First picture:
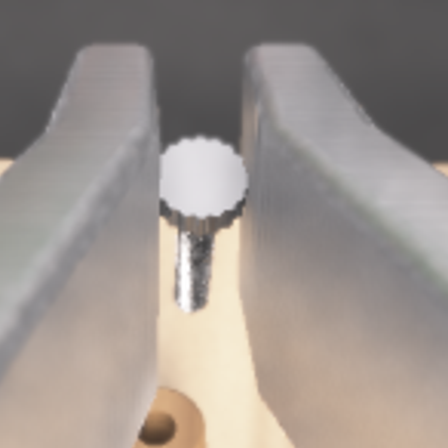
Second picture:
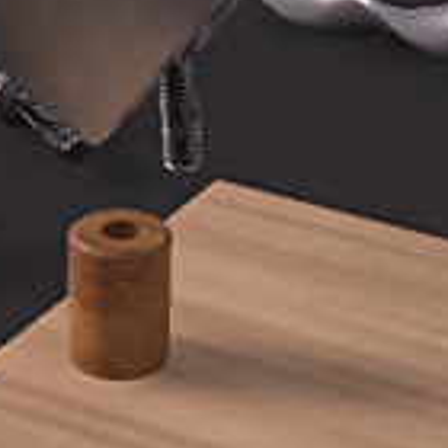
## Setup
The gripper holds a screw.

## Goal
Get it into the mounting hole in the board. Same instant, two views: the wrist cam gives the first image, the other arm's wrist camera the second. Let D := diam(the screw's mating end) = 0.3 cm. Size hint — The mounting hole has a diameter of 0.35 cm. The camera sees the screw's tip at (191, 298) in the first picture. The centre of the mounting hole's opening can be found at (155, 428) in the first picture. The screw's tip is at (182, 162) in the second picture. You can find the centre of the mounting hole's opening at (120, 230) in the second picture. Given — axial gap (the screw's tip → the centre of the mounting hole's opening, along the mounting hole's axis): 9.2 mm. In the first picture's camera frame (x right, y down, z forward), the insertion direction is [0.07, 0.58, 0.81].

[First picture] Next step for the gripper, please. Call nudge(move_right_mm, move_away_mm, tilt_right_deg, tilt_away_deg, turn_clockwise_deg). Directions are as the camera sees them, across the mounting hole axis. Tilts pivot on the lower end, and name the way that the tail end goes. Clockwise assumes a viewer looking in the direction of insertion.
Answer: nudge(-3.8, -6.8, -4, 2, 0)
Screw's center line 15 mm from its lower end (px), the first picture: (199, 197)
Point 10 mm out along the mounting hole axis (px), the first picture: (149, 368)
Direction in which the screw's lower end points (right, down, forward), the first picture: [0.00, 0.55, 0.83]
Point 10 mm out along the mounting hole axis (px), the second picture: (122, 118)
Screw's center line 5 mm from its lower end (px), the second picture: (180, 104)
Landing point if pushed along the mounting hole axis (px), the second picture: (179, 267)
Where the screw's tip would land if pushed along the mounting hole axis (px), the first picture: (194, 354)
